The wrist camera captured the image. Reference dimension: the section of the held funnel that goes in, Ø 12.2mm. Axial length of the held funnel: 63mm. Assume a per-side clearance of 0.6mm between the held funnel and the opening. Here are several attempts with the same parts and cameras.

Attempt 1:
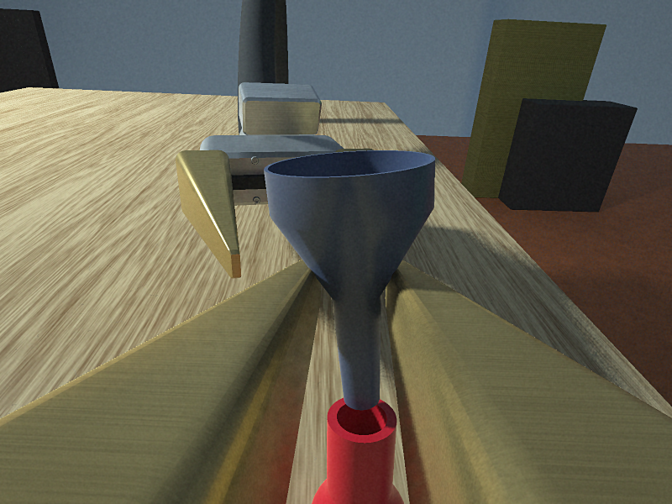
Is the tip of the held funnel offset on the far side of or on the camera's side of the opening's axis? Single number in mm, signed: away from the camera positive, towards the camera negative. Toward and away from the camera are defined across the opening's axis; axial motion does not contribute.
2.7
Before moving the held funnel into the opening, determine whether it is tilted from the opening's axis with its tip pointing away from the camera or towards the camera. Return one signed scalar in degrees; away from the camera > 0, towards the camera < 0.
3
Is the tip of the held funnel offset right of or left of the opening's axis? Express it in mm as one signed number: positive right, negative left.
-0.2
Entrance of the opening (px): (361, 416)

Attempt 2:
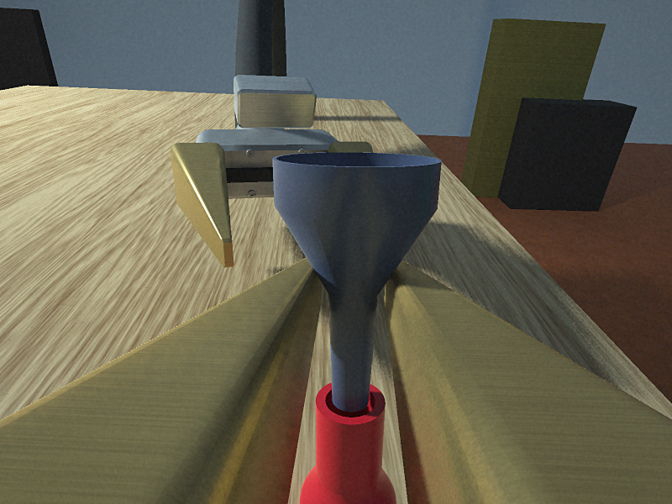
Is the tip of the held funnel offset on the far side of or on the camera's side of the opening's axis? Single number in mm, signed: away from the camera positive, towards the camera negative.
0.0
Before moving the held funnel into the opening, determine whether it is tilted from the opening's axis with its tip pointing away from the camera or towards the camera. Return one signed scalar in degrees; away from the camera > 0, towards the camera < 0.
0
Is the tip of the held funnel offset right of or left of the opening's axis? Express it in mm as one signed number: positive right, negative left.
0.0
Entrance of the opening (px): (350, 400)

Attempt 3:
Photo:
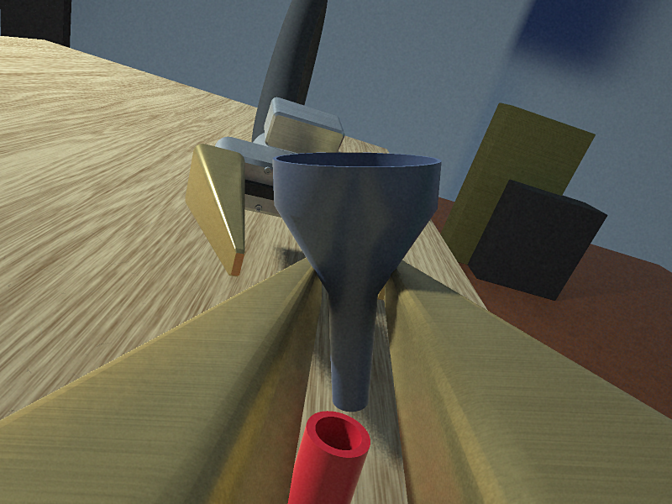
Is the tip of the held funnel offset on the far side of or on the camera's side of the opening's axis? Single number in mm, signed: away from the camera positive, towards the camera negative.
-2.4
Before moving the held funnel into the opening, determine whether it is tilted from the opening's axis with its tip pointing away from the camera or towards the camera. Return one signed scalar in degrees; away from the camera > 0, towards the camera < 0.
7
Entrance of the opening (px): (338, 432)

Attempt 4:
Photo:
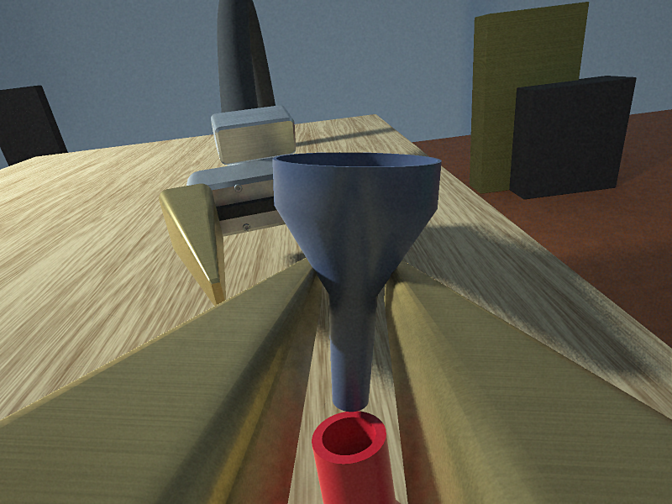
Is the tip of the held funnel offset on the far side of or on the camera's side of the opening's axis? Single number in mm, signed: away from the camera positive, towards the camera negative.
9.1
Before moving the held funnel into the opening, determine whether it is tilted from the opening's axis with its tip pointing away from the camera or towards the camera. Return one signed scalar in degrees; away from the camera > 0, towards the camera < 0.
3
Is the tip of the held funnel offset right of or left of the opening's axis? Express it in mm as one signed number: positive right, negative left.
1.9
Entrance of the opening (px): (348, 435)

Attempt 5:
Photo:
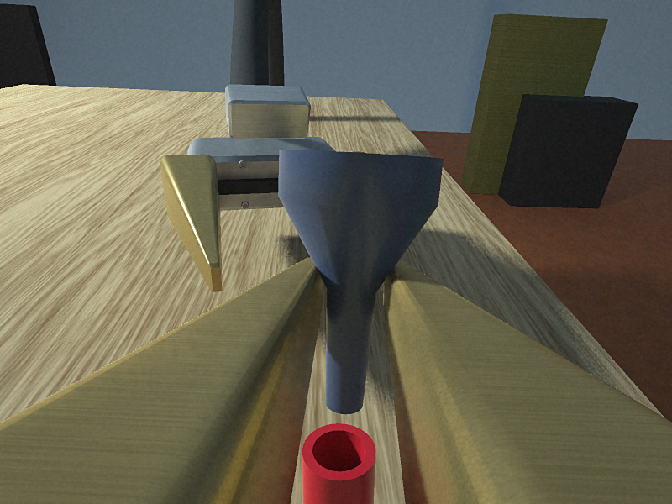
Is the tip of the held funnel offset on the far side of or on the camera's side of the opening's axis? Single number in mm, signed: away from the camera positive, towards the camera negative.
6.5
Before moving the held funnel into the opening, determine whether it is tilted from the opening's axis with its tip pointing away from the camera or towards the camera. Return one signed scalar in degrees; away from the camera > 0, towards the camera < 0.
-6
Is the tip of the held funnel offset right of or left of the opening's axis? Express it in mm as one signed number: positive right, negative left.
1.1
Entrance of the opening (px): (339, 449)

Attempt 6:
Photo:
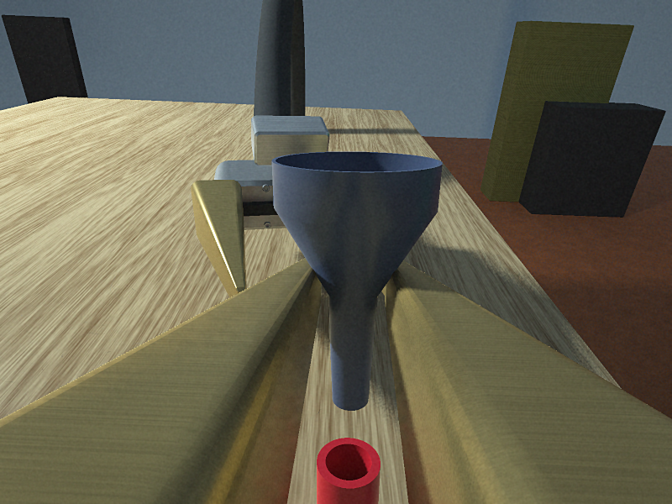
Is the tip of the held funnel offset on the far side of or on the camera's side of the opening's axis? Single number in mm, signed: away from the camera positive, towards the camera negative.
-2.0
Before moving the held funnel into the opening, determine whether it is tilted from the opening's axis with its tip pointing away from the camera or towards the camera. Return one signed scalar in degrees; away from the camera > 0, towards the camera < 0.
2
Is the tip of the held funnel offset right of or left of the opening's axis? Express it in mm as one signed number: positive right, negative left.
0.1
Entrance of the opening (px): (348, 461)

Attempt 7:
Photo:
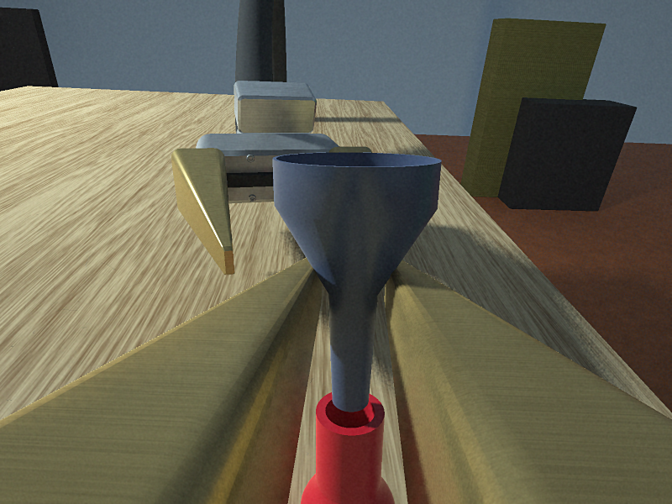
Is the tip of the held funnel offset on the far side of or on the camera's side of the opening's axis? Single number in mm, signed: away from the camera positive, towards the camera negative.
-0.4
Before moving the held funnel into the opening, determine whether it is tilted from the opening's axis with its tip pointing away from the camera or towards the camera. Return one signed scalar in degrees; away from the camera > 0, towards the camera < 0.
0
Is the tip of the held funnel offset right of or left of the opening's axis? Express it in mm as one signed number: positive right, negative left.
0.0
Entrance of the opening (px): (350, 410)

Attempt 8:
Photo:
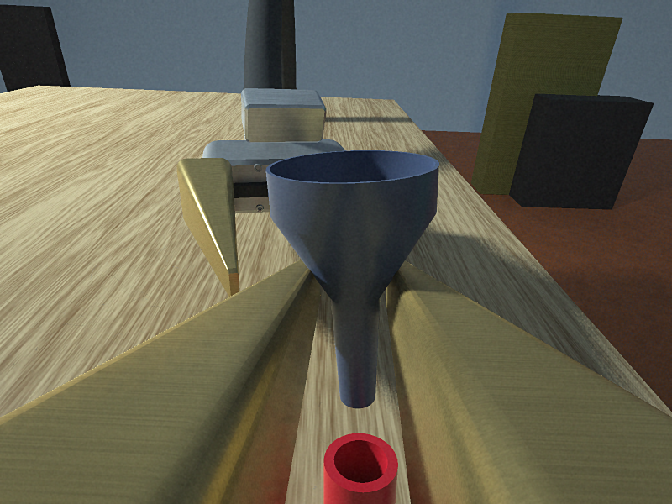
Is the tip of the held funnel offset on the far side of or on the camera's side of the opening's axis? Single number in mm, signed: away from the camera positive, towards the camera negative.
12.7
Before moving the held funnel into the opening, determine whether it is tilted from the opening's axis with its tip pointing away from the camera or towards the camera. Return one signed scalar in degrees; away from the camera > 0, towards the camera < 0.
4
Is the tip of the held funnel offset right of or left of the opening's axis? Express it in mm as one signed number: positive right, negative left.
-1.4
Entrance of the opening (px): (360, 460)
